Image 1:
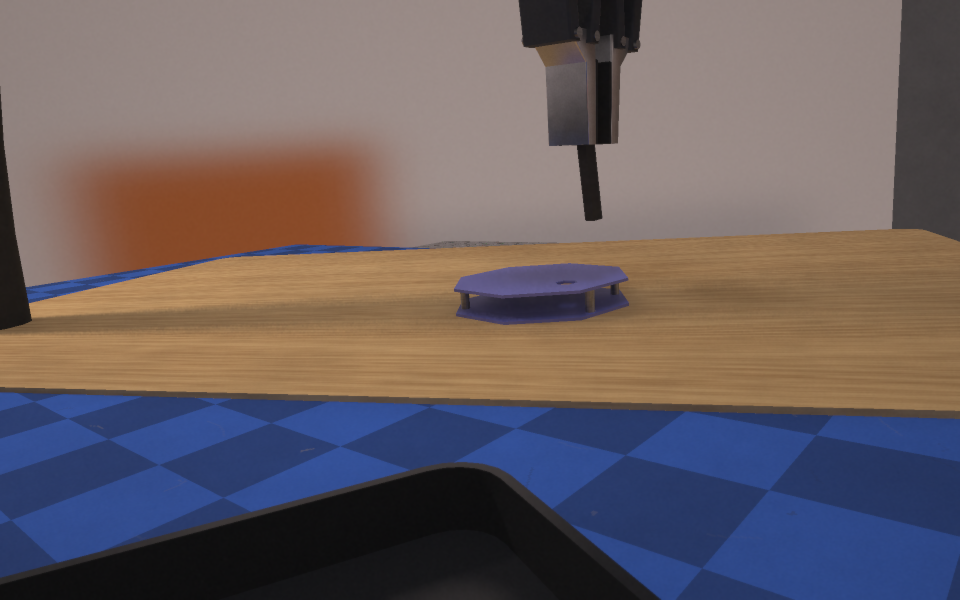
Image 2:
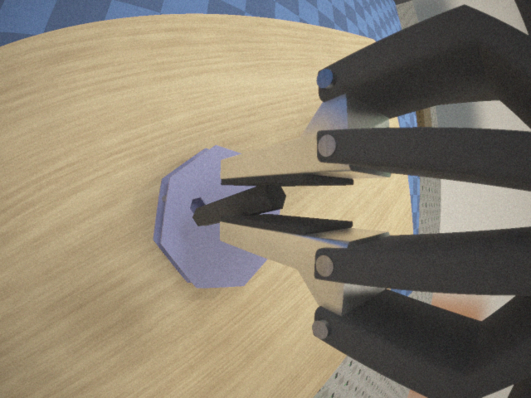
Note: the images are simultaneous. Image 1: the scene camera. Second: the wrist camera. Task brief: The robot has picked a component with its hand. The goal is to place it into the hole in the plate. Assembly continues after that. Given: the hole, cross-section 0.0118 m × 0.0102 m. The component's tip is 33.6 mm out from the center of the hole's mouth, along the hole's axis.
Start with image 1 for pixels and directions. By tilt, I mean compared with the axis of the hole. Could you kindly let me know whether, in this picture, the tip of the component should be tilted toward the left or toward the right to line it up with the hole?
The tip should be tilted toward the left.

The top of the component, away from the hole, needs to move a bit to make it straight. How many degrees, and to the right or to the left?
4° to the right

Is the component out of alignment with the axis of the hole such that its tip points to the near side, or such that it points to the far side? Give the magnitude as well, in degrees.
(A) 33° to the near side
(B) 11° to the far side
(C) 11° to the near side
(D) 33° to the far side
B

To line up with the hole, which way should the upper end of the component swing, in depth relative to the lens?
Away from the lens

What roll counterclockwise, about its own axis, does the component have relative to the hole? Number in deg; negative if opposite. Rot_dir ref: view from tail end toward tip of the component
-13

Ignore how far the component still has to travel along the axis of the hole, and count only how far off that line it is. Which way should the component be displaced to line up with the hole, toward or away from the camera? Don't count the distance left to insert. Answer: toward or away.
away
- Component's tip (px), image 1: (593, 218)
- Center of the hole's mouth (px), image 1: (566, 282)
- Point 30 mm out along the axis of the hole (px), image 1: (563, 226)
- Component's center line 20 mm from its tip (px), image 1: (589, 180)
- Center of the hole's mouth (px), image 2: (198, 206)
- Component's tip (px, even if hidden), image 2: (201, 217)
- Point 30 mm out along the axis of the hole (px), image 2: (224, 208)
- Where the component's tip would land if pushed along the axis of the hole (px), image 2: (174, 213)
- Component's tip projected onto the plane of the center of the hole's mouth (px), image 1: (596, 282)
